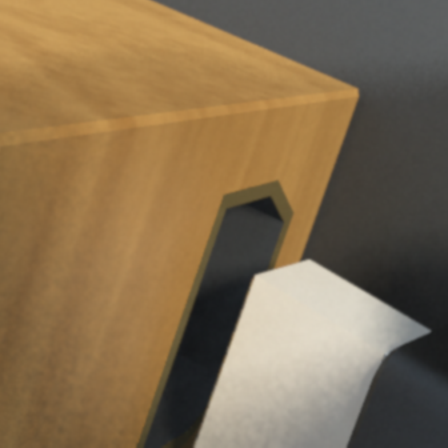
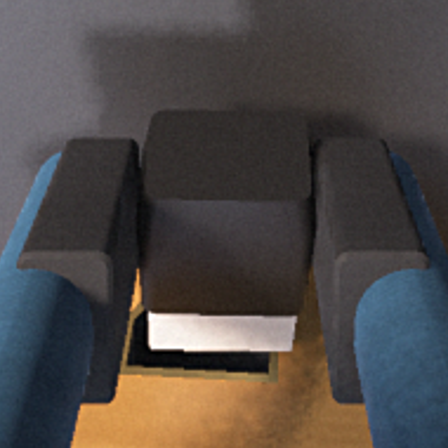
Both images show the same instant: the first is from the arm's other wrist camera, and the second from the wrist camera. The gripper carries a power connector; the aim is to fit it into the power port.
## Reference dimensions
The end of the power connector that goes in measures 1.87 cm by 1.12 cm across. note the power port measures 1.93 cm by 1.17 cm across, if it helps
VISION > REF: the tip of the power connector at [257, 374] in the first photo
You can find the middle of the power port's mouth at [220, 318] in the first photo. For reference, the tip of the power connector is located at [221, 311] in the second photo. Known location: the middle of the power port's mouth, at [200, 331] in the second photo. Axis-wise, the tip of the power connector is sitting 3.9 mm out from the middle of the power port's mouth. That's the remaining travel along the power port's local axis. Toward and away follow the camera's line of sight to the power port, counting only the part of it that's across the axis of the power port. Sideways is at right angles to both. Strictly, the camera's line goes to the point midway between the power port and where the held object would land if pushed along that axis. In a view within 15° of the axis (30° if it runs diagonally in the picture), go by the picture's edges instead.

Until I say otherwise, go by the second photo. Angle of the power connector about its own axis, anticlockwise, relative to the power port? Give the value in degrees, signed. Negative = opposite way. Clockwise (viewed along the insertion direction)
3
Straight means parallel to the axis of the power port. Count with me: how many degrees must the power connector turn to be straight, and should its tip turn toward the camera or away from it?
9 degrees, toward the camera.
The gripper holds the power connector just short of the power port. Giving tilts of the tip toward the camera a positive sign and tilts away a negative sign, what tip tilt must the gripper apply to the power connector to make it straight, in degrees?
+9°
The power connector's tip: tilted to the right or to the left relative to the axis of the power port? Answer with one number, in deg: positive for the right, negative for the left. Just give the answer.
-1
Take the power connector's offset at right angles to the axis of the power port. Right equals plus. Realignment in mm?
-2.9 mm
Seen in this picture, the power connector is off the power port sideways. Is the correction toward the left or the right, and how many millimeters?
Toward the left, 2.9 mm
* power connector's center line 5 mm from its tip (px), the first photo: [310, 409]
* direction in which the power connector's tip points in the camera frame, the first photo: [-0.81, -0.39, 0.43]
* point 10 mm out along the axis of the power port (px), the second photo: [200, 283]
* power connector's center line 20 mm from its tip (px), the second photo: [225, 227]
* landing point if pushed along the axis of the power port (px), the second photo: [221, 329]
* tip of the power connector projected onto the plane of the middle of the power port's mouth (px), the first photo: [211, 351]
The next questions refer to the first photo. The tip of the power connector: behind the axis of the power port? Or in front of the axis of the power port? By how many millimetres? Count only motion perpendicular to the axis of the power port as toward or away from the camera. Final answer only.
behind, 1.6 mm
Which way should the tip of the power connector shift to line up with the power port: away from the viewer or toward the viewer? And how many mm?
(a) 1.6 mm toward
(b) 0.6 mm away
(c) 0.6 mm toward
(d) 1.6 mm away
a
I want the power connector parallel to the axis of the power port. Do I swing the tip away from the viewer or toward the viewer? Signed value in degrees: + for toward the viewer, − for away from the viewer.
7
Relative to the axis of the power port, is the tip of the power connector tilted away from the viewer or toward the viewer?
away
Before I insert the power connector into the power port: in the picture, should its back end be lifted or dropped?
Lifted
